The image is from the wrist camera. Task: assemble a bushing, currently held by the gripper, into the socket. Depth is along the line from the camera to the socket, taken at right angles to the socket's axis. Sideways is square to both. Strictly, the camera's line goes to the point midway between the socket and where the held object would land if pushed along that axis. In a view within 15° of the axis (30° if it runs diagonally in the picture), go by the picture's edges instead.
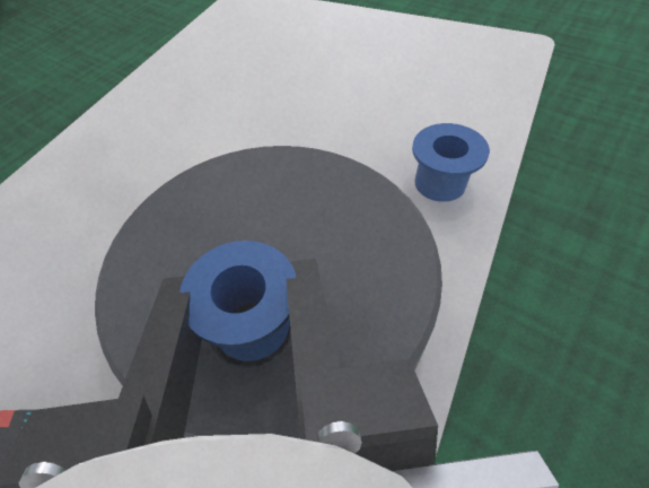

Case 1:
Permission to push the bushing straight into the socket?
Yes. It's lined up and straight, so push it straight in.
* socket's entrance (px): [250, 326]
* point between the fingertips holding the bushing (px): [244, 287]
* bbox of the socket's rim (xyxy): [210, 291, 290, 365]
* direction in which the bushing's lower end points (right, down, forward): [0.08, 0.57, 0.82]
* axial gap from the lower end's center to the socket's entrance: 0.9 mm
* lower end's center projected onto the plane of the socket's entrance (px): [252, 325]
